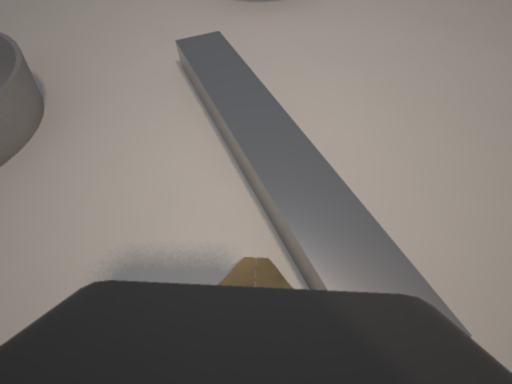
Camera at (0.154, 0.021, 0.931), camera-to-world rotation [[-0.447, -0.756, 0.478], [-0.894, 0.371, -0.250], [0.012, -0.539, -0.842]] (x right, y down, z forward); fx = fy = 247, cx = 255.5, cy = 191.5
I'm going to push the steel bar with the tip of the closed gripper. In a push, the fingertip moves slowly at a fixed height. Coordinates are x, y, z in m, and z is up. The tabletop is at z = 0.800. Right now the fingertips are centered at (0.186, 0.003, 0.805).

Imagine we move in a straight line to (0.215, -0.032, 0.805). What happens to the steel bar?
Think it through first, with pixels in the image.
The push goes from (256, 263) to (286, 194).
In the image, it goes mostly up.
The center of mass is at (266, 145). Projected to the push's height, it's at (265, 152).
The push's line passes right of the center of mass.
Pushing up, right of the center of mass, turns it counterclockwise.
Answer: It slides, and turns counterclockwise by about 10° (seen from above).
